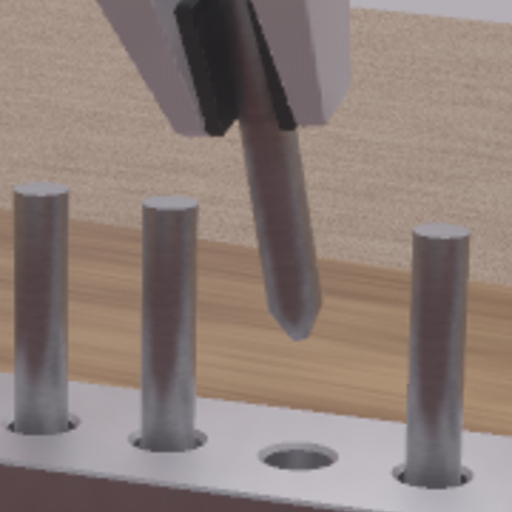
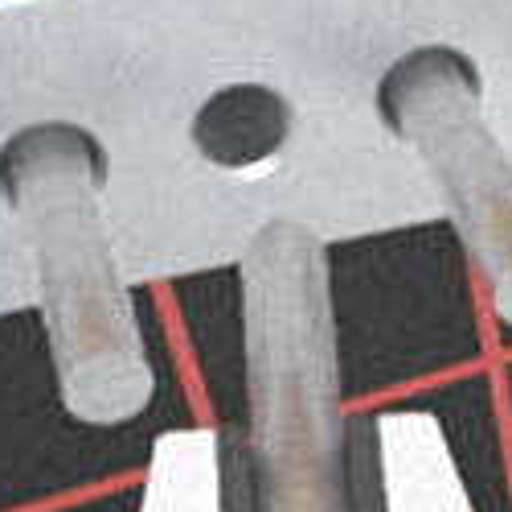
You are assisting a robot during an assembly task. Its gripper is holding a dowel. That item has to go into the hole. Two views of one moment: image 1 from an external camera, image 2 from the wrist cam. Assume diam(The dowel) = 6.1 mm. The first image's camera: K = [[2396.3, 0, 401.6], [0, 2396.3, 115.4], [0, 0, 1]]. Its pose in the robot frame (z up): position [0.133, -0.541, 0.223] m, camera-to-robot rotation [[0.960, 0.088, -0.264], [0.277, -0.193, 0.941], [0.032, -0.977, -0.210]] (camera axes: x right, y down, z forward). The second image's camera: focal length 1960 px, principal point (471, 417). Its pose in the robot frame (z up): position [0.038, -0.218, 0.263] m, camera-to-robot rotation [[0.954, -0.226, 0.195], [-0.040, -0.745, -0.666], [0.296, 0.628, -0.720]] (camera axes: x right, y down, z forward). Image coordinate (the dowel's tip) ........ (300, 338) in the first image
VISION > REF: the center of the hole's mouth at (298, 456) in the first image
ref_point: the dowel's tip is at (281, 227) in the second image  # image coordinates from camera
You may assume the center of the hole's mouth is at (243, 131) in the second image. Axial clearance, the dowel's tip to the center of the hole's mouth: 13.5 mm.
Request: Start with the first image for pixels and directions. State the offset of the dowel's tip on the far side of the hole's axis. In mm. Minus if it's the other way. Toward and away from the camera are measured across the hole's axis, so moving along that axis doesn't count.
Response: 0
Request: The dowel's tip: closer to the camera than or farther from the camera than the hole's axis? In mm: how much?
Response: 0 mm
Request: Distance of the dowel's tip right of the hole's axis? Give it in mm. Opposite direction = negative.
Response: 0
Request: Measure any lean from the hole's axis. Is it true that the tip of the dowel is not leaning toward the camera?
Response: No
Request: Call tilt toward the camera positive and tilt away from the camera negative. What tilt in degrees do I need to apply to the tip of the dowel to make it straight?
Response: -3°
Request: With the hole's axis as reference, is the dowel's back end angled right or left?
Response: Left
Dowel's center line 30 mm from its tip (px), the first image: (258, 66)
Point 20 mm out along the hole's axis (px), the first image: (302, 280)
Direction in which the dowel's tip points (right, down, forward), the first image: [0.14, 0.98, 0.16]
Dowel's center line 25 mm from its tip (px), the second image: (299, 455)
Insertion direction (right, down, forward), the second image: [-0.30, -0.63, 0.72]
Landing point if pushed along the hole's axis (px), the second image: (242, 131)
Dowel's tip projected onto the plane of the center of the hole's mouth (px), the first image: (297, 456)
